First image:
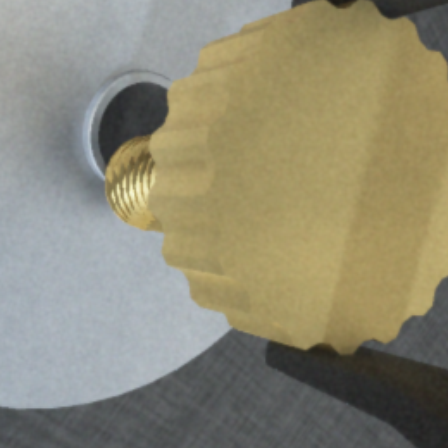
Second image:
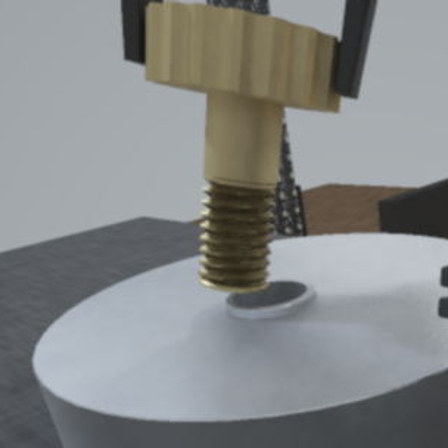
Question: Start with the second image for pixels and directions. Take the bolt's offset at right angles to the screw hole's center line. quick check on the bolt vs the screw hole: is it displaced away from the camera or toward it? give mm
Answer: away from the camera, 2.9 mm
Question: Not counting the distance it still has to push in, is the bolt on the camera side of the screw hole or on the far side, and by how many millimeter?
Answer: On the far side, 2.9 mm.
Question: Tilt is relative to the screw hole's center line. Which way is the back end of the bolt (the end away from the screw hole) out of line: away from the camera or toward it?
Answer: Away from the camera
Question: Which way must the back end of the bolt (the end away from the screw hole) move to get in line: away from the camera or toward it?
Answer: Toward it
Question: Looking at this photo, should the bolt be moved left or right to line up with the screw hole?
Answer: It should be moved right.
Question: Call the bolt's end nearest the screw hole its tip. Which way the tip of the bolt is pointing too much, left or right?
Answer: It points too much to the left.
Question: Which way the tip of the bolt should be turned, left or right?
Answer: It should be turned to the right.
